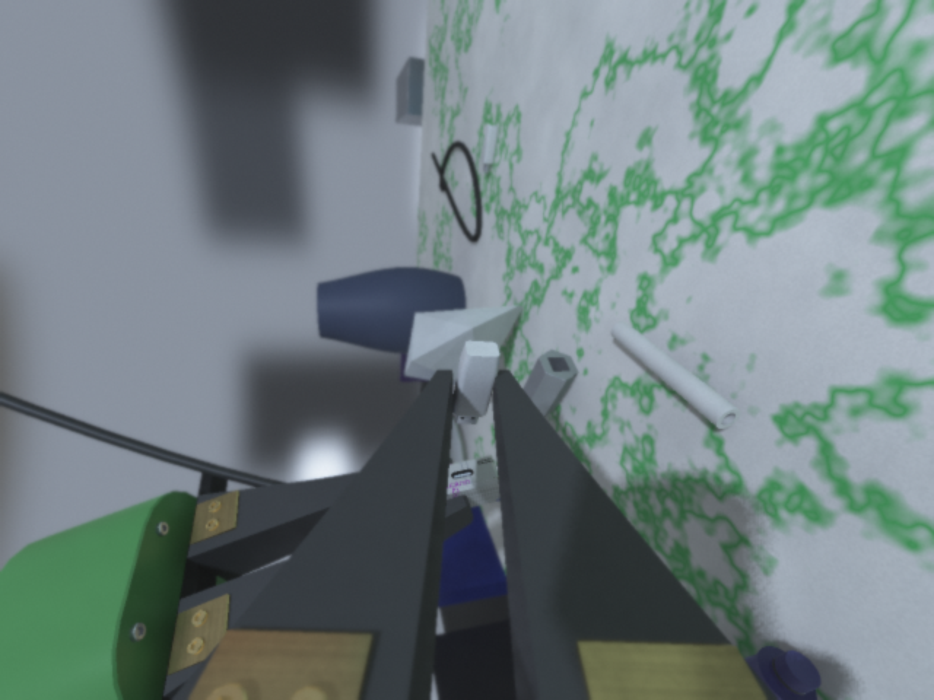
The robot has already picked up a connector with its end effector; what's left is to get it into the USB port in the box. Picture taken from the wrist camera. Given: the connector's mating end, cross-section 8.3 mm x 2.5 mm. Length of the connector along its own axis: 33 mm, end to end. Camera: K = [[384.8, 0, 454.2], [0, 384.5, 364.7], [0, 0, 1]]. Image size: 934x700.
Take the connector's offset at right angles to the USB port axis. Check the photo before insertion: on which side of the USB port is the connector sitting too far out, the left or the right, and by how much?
The right, 2.1 mm
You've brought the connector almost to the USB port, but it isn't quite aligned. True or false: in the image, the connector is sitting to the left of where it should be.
False
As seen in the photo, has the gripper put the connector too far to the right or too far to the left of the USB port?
It has put it too far to the right.
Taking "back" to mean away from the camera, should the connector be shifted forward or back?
forward
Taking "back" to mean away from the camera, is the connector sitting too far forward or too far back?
too far back
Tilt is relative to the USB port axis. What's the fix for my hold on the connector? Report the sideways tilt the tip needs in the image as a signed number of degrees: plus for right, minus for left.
10°
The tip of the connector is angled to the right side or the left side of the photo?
It is angled to the left side.
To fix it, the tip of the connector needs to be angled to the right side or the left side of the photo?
It needs to be angled to the right side.
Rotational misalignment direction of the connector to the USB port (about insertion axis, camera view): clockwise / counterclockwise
clockwise
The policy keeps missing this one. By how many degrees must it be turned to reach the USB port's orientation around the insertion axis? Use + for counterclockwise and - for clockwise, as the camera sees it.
9°
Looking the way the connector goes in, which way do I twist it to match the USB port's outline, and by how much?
Counterclockwise, 9°
